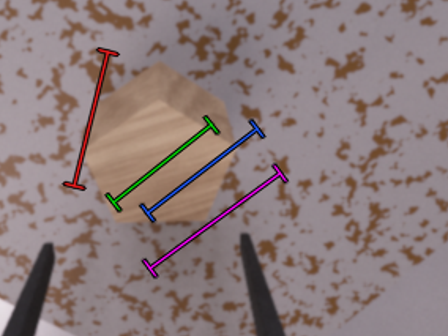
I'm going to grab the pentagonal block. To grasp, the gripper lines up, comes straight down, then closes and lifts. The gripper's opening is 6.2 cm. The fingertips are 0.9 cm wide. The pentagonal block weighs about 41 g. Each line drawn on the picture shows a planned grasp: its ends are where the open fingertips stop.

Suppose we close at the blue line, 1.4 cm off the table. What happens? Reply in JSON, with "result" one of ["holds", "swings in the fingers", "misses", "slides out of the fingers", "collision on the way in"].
{"result": "slides out of the fingers"}
